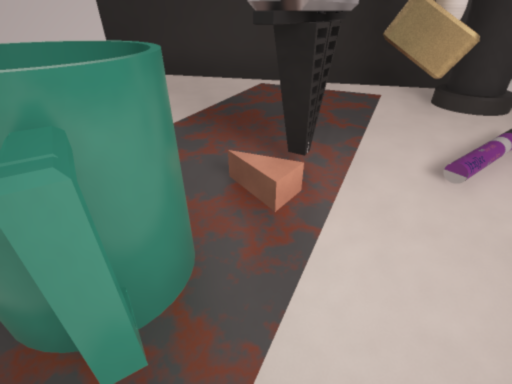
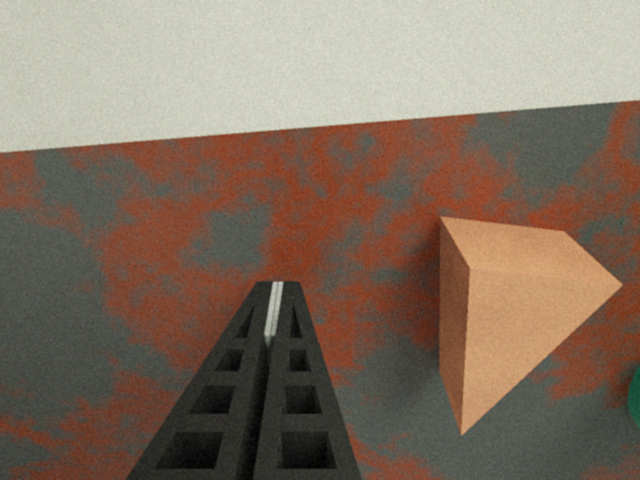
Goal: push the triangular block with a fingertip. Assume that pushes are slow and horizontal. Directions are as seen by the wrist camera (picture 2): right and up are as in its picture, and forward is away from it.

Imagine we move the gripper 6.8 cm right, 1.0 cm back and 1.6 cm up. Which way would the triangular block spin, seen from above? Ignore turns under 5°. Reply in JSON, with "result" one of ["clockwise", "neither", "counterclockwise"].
{"result": "clockwise"}

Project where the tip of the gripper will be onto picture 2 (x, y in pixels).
(572, 241)

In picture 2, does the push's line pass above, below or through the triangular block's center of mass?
Above it

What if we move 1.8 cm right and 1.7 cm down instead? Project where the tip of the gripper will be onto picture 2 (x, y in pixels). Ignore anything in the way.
(350, 372)

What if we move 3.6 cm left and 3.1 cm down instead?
(137, 426)

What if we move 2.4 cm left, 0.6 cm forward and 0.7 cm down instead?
(194, 325)

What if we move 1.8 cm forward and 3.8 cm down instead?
(286, 422)

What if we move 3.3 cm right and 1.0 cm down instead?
(410, 344)
